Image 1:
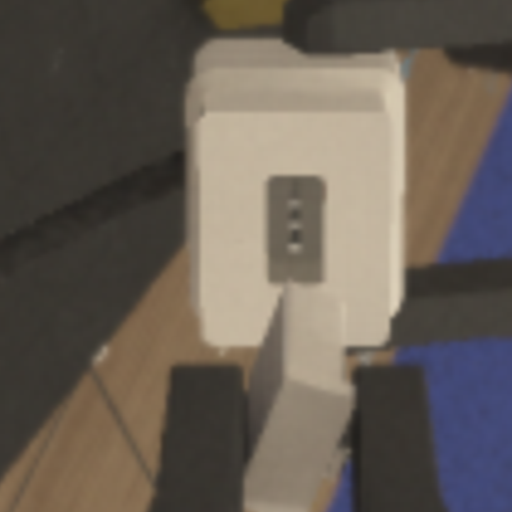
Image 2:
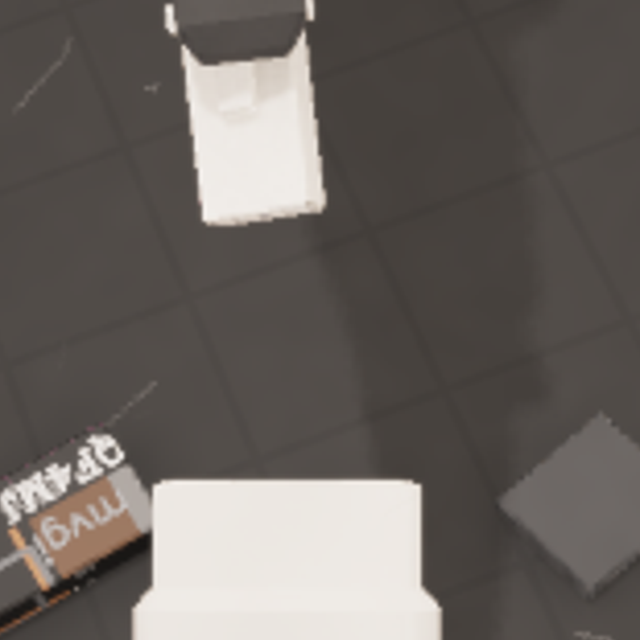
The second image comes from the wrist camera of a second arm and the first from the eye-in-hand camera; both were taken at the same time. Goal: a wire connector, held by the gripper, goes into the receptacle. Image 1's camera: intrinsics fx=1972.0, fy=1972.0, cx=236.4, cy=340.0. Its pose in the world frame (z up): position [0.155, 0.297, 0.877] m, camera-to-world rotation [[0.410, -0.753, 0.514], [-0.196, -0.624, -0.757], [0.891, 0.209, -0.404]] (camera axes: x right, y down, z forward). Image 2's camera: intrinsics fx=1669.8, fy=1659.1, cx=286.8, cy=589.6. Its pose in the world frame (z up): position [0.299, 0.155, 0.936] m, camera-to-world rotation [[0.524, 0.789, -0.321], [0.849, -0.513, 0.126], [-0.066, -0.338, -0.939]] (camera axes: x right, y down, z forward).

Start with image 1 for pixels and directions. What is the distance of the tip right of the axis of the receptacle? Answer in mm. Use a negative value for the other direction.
0.0

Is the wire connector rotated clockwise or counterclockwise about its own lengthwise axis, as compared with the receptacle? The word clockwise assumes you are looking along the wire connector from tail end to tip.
clockwise

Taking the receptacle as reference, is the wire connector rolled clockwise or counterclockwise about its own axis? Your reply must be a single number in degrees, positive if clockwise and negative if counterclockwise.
20

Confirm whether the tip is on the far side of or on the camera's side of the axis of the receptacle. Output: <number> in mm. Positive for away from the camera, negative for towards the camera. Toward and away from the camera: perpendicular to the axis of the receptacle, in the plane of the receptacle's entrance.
1.8

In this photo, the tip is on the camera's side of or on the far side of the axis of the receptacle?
far side

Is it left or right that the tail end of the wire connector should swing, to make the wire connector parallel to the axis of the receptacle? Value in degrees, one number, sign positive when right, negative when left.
0

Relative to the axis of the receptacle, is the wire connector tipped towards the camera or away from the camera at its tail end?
away

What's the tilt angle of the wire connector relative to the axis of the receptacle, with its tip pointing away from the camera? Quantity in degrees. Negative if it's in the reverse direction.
-7

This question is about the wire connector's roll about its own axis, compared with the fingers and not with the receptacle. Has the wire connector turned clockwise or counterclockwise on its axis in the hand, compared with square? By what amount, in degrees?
clockwise, 20°

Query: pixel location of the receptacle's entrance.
(295, 230)

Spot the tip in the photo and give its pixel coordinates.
(294, 338)

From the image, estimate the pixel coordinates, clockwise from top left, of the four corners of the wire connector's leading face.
(286, 277), (344, 296), (302, 397), (246, 379)

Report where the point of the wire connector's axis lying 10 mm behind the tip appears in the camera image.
(294, 403)

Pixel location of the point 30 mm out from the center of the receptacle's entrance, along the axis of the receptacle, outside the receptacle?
(294, 356)

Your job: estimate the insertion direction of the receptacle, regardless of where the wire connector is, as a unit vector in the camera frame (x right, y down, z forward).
[0.03, -0.35, 0.94]

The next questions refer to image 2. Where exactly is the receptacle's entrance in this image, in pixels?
(287, 483)

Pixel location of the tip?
(264, 216)

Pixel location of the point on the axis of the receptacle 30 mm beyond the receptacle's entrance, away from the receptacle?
(287, 107)

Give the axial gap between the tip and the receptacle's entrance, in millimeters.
21.4 mm

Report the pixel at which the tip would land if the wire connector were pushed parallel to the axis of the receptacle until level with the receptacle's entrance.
(264, 483)

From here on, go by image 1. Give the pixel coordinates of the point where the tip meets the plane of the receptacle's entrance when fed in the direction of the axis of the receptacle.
(295, 251)

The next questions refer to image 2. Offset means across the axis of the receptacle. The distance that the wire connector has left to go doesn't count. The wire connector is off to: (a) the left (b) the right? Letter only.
a

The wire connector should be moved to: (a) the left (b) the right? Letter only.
b

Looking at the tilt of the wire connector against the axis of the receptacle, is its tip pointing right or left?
right

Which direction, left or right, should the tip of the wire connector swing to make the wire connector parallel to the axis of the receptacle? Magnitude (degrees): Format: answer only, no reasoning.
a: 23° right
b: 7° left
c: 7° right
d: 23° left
b
